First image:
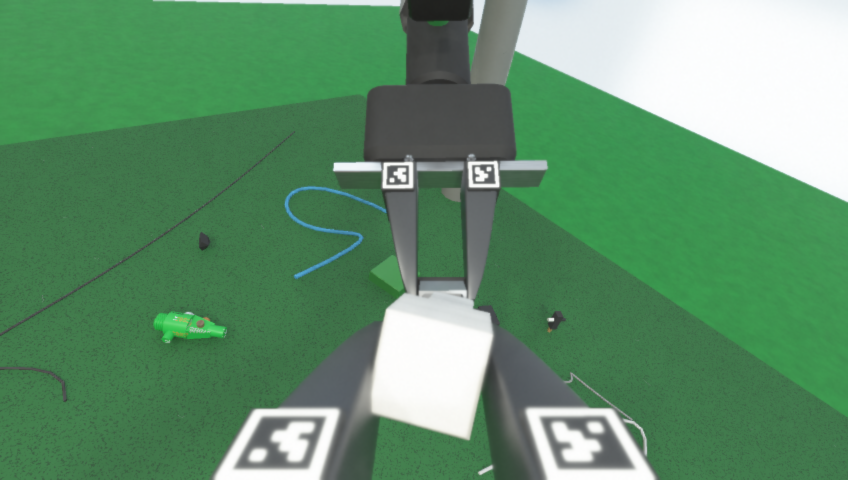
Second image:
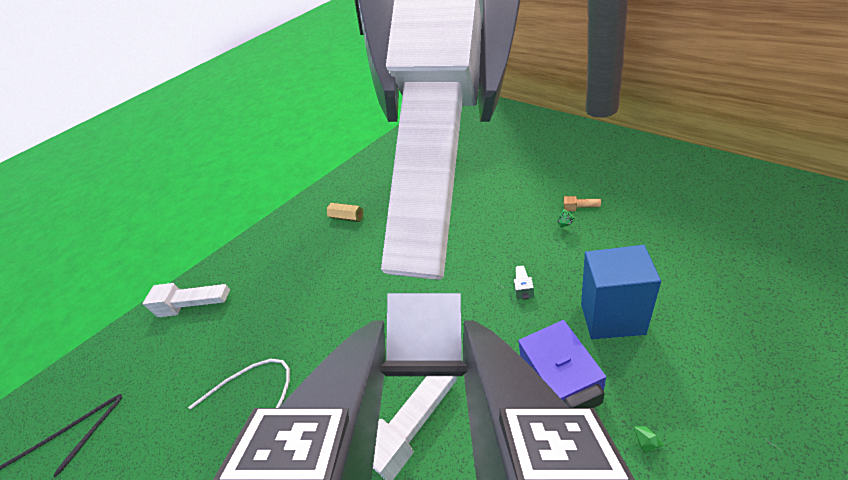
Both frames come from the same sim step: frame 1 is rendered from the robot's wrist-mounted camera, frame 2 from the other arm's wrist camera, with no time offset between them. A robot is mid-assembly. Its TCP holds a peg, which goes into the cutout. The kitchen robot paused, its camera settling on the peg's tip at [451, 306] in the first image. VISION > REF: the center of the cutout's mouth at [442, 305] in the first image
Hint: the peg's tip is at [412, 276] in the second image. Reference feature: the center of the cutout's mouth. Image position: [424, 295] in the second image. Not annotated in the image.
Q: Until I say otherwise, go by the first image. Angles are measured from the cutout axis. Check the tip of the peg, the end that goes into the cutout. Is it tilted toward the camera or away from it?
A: Away from it
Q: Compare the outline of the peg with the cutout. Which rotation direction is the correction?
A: Counterclockwise
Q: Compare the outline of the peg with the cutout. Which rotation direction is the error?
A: Clockwise
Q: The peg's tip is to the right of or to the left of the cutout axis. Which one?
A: right
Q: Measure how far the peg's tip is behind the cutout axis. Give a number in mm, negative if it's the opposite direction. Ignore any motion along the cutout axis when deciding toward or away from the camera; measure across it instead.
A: -0.8
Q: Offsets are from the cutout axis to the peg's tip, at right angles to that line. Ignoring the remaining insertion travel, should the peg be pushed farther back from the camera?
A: Yes.
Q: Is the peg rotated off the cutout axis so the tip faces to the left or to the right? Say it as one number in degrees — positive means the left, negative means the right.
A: -6
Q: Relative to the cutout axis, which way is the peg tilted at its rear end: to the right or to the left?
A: left
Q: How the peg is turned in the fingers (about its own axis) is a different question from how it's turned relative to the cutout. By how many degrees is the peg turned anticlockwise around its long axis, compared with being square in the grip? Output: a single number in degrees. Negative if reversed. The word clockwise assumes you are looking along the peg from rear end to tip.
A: -13
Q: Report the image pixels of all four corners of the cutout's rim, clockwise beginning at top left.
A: [421, 293], [463, 293], [463, 316], [422, 317]
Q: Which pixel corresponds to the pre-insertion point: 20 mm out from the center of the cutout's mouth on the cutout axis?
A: [444, 318]
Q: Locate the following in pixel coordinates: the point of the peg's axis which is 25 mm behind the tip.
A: [447, 317]
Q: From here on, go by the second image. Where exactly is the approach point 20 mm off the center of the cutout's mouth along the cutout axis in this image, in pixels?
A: [424, 235]
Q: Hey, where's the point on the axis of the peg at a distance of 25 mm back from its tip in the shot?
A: [421, 200]
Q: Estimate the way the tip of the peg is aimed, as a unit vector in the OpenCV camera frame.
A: [-0.11, 0.99, -0.12]
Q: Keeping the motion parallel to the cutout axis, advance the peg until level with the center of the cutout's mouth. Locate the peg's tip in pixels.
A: [412, 295]
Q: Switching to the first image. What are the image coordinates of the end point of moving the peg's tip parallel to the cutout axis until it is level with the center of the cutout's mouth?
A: [450, 302]
